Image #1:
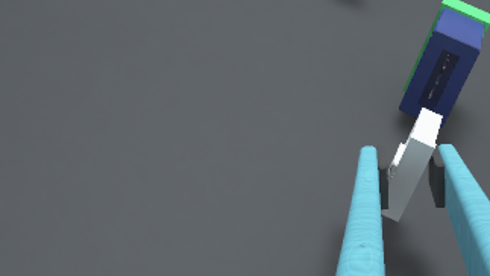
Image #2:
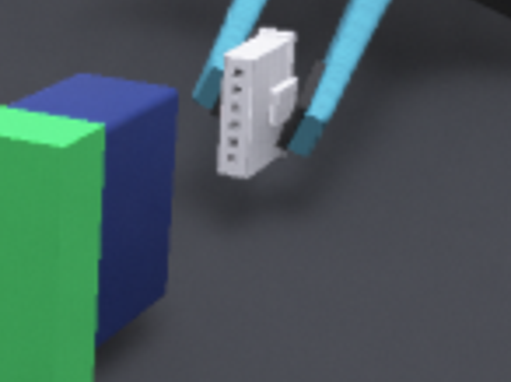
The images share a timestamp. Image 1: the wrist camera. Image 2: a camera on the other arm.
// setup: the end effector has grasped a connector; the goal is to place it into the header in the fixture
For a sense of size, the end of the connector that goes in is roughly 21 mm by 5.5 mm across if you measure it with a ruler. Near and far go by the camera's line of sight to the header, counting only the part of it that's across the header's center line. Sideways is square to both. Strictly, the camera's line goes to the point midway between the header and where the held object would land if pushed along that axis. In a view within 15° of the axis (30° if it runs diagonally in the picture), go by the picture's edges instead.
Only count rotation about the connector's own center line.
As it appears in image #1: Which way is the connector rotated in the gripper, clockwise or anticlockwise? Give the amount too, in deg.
23° clockwise

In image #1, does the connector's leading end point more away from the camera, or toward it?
away
